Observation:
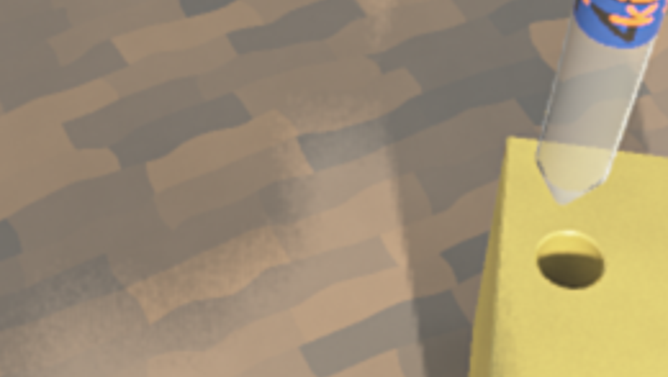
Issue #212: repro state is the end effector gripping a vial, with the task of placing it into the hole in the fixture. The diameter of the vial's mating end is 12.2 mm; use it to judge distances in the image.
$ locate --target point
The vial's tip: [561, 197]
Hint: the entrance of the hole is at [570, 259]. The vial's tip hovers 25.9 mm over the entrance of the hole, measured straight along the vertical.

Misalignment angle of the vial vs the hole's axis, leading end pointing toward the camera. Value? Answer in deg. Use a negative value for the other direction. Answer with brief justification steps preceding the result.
Leading end at [561, 197]
30 mm back along its center line: [594, 88]
If it were straight, that would be at [592, 73]
The difference has a component of 13.1 px toward the camera
At about 4.64 px/mm, that's 13.1 / 4.64 = 2.8 mm
Its upper end leans asin(2.8 / 30) = 5° that way, so its leading end points away from the camera
Answer: -5
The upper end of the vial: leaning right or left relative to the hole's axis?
Right
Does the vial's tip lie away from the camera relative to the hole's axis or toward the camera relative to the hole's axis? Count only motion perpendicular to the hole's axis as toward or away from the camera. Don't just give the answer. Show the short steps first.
Leading end at [561, 197], hole at [570, 259]
Gap along the axis ≈ 25.9 mm
Pushed straight in, it lands at [540, 283]
Its miss has a component of 31.1 px toward the camera
Scale that way ≈ 4.28 px/mm
Offset = 31.1 / 4.28 = 7.3 mm
Answer: Toward
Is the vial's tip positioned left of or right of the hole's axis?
Left
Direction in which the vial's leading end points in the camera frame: [-0.08, 0.38, 0.92]
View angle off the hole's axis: 37 degrees
